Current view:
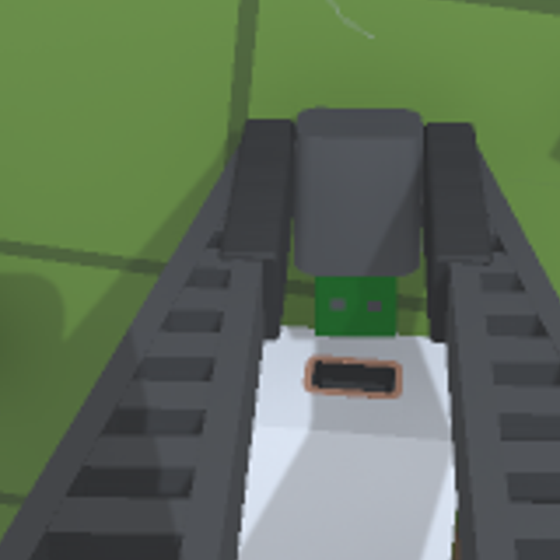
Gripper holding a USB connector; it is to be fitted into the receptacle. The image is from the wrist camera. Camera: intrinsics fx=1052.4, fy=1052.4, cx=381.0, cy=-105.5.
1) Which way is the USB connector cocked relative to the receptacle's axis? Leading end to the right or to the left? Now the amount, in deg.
Right, 2 degrees
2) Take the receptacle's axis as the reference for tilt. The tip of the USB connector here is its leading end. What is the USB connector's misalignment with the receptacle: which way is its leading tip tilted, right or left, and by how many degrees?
Right, 2 degrees
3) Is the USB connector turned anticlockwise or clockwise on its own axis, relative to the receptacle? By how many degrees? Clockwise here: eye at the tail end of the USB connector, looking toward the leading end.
Anticlockwise, 3 degrees
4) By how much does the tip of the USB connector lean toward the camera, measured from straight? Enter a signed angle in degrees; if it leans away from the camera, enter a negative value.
5°
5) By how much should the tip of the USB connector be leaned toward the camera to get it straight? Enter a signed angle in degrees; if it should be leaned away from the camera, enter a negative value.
-5°
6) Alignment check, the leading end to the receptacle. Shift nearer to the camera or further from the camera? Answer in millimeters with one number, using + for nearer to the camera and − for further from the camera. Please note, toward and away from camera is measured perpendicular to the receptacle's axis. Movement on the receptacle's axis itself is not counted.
-0.1
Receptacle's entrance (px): (353, 377)
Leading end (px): (355, 328)
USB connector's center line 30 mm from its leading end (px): (359, 148)
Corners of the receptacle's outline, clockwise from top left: (313, 360), (395, 367), (394, 393), (310, 387)
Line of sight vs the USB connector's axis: 52 degrees
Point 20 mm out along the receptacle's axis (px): (359, 271)
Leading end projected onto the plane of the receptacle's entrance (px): (353, 377)
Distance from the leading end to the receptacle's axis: 0.1 mm
